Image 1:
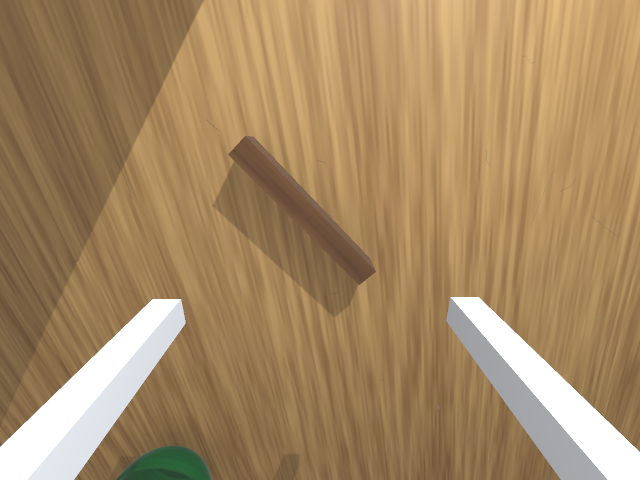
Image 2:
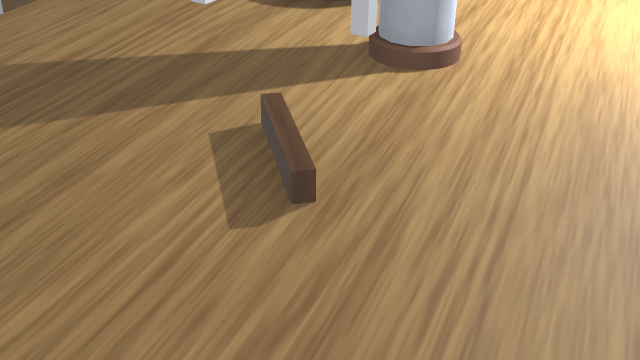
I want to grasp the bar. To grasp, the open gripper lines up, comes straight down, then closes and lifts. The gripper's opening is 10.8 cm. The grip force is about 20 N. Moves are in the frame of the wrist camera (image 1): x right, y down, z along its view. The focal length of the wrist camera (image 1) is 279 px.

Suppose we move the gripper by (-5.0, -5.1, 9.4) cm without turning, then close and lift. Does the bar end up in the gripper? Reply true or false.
false
